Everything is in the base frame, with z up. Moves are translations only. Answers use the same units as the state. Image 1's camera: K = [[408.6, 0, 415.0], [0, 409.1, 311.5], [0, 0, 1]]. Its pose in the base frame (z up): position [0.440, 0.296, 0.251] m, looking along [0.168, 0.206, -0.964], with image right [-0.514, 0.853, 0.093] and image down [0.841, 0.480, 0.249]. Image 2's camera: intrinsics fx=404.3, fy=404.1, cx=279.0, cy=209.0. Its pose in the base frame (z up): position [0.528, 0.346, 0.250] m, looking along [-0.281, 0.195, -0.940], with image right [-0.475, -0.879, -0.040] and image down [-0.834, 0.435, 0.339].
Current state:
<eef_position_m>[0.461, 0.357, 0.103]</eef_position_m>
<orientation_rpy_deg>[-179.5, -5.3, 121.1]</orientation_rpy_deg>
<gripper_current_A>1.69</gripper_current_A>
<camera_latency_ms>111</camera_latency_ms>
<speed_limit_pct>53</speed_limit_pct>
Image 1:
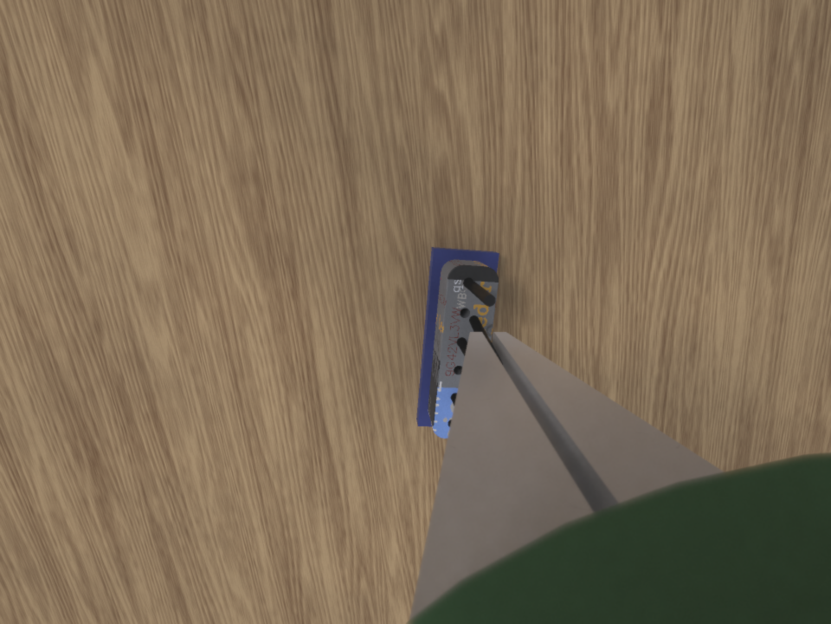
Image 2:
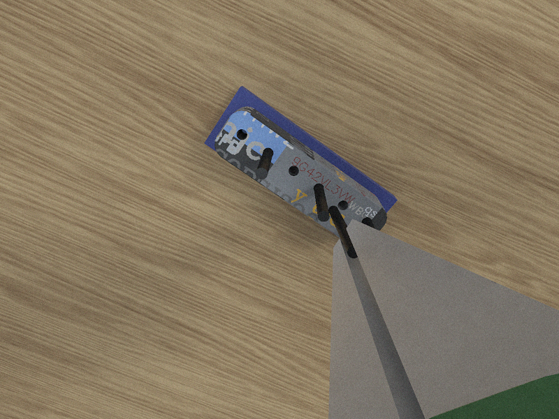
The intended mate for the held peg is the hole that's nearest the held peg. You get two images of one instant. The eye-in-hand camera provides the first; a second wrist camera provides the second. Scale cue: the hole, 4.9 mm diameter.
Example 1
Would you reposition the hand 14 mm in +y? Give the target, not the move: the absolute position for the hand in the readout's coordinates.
[0.461, 0.371, 0.103]
